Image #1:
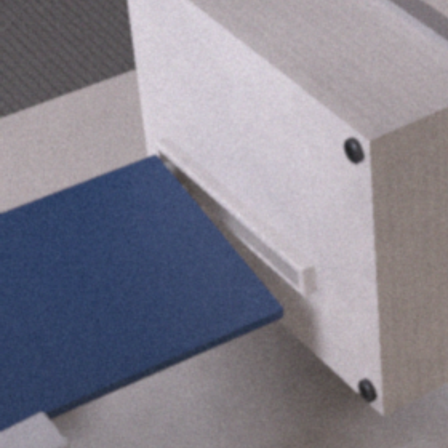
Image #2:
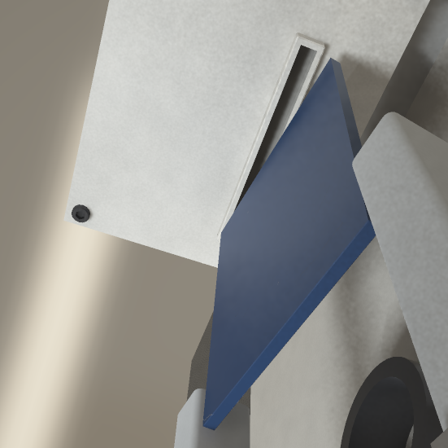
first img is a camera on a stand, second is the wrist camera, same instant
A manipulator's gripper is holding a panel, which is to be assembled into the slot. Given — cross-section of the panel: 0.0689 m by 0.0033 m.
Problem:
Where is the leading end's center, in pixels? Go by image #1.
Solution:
(218, 232)

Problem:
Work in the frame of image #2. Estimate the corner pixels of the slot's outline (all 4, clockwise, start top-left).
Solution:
(300, 44), (317, 51), (236, 242), (223, 238)

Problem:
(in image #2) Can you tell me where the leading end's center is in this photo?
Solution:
(274, 156)

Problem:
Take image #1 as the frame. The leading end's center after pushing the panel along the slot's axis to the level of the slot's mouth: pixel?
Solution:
(231, 227)

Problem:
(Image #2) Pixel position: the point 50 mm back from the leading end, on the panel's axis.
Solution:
(276, 243)

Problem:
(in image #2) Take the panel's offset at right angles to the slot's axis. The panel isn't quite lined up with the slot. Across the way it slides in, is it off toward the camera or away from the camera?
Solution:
toward

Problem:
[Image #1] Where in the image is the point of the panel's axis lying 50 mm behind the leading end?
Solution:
(48, 302)

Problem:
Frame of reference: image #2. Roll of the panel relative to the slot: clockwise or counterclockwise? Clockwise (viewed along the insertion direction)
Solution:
Clockwise

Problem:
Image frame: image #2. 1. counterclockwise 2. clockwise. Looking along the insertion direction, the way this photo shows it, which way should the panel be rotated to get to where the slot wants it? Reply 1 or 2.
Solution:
1

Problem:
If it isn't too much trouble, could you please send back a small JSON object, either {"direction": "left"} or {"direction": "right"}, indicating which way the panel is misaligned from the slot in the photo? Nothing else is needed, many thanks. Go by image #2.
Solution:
{"direction": "right"}

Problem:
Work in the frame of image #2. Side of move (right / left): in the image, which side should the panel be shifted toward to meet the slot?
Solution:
Left

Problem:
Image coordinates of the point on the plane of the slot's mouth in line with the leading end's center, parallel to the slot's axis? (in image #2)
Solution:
(274, 150)

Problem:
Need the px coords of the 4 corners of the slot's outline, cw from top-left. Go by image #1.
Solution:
(158, 149), (298, 272), (299, 288), (160, 164)

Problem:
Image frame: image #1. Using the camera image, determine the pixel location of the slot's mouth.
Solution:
(226, 216)

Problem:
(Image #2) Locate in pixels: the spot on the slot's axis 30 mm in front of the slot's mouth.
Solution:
(267, 197)

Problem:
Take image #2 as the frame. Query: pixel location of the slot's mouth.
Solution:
(265, 154)

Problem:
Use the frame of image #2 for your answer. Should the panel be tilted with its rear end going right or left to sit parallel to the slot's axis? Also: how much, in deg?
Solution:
Right, 1 deg

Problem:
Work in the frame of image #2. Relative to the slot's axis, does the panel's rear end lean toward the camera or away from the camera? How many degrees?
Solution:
Away, 2 deg

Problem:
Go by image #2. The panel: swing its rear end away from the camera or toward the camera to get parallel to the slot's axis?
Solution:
Toward

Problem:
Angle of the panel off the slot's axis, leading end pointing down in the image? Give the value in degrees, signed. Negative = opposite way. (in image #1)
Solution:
+2

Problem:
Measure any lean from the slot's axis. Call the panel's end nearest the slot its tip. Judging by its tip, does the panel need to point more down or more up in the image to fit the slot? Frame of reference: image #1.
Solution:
up
